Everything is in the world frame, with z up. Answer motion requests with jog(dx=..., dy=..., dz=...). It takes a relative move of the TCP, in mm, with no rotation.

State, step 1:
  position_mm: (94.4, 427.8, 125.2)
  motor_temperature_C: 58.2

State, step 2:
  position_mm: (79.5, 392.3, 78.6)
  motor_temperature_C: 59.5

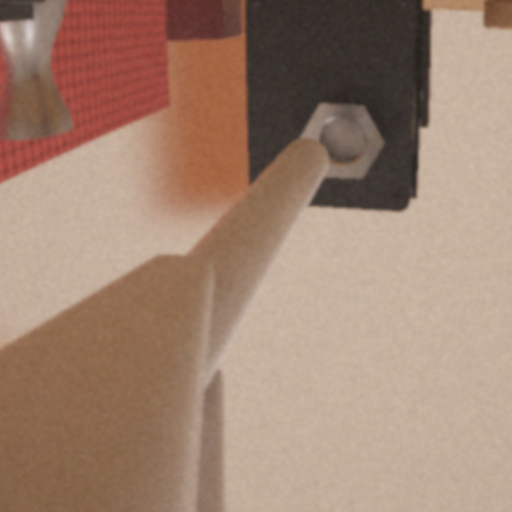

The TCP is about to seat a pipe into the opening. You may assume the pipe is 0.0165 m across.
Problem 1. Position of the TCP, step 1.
(94.4, 427.8, 125.2)
